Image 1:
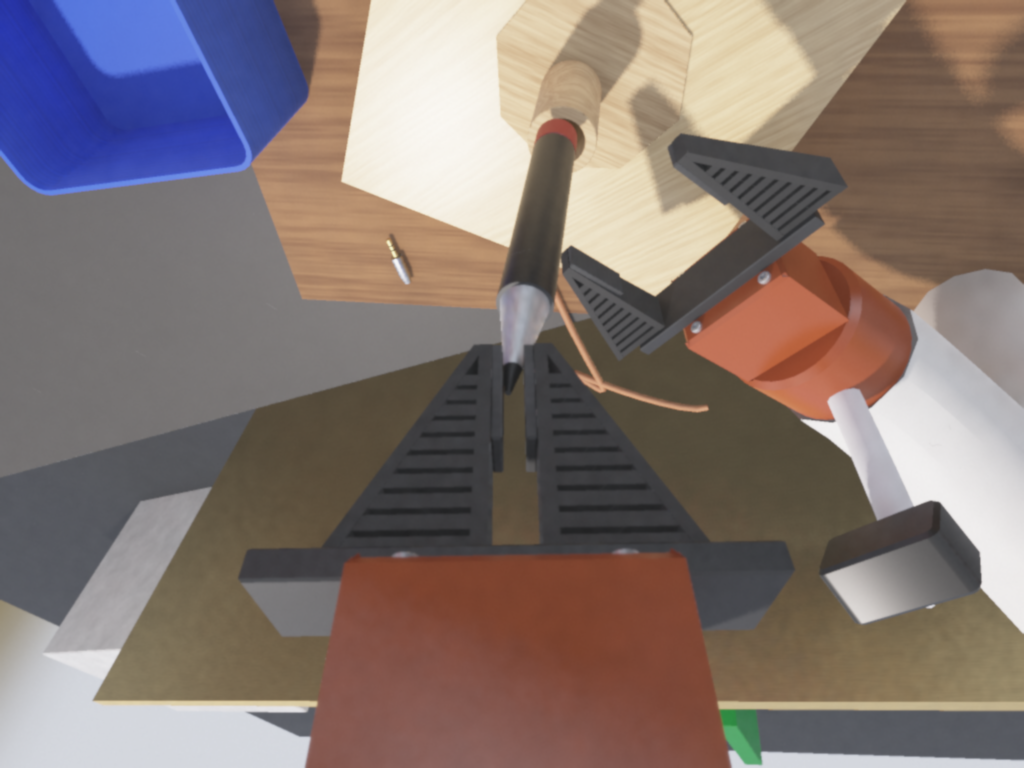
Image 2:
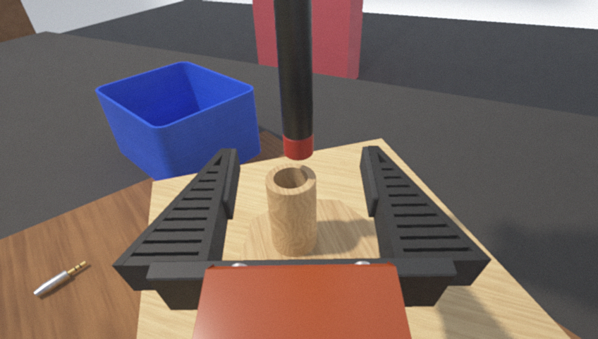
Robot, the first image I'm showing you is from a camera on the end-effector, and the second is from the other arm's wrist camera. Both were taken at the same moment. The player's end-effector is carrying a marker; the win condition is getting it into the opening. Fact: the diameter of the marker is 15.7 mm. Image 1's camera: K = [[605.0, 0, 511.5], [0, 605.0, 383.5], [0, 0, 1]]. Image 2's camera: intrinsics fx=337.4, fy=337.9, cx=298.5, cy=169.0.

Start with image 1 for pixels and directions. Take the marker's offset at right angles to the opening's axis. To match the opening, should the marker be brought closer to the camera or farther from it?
Farther
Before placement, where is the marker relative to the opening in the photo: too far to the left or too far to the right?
It's too far to the left.
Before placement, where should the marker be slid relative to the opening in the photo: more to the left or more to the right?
It should be slid more to the right.
